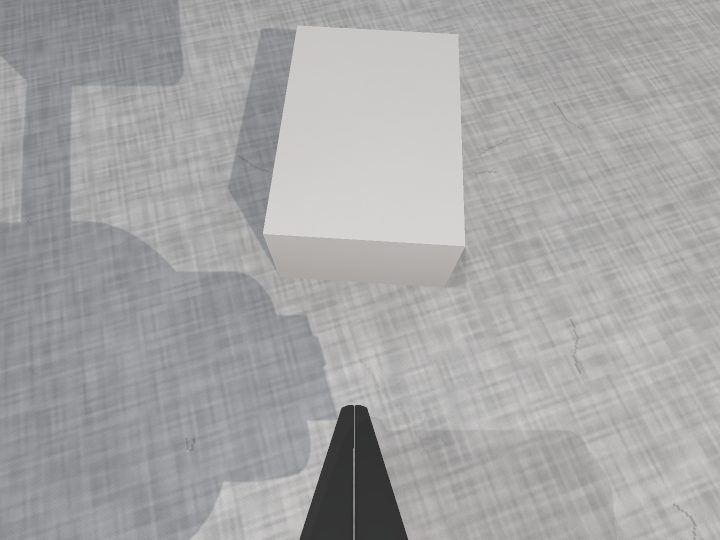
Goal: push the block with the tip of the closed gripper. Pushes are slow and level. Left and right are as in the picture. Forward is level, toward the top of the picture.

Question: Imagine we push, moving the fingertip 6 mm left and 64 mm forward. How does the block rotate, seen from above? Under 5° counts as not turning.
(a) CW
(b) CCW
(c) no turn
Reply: a

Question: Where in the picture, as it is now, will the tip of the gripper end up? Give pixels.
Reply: (335, 203)

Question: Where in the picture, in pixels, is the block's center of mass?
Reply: (369, 154)

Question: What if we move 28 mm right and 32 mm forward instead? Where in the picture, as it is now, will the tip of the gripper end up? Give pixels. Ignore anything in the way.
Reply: (451, 297)
